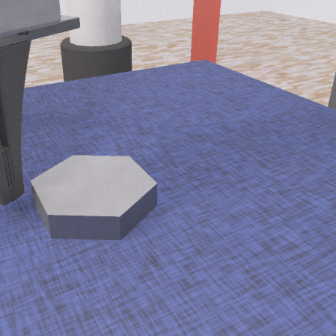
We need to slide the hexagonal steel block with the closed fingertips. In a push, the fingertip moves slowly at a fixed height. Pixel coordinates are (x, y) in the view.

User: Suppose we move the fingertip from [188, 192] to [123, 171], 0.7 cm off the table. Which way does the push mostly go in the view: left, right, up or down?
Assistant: left

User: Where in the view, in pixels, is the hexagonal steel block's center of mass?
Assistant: [94, 193]

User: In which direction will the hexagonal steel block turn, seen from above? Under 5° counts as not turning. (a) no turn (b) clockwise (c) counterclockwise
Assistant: c
